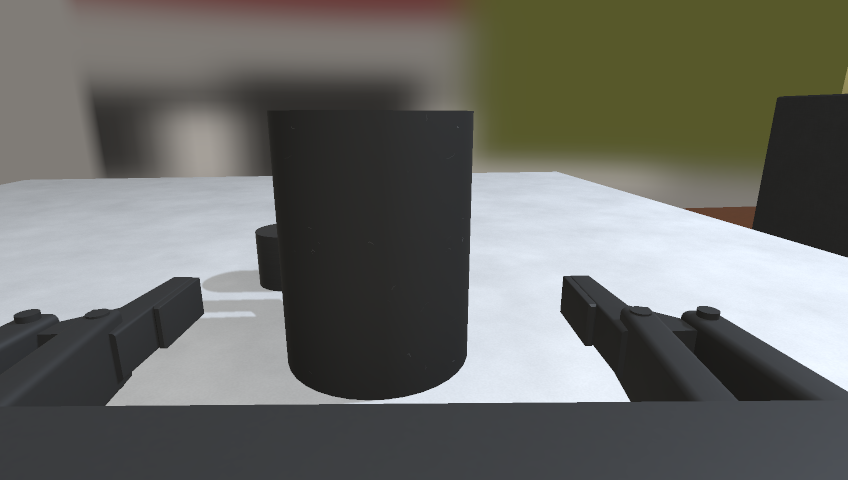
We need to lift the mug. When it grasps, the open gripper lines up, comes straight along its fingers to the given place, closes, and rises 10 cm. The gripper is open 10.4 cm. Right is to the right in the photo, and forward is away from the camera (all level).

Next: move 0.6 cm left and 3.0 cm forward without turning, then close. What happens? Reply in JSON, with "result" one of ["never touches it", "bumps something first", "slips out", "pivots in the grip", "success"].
{"result": "success"}
